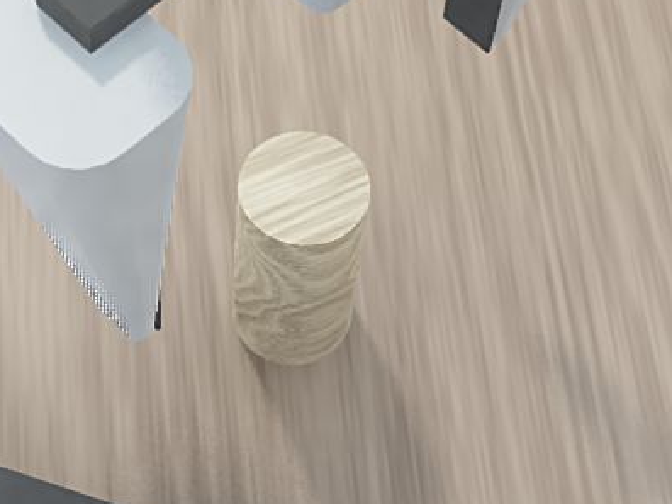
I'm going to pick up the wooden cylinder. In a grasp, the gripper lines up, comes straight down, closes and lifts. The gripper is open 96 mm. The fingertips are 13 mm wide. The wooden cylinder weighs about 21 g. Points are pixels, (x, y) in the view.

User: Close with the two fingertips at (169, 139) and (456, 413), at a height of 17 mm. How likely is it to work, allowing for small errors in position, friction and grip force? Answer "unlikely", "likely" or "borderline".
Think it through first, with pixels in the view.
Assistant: Way in: clear.
The fingers overlap it by 40 mm from their tips.
Width at the pads: 27 mm
Once gripped, the pads press on it head-on.
Weight: about 21 g
Center of mass: (297, 252), 3 mm horizontally from the middle of where it's gripped
The pads can hold that.
Answer: likely
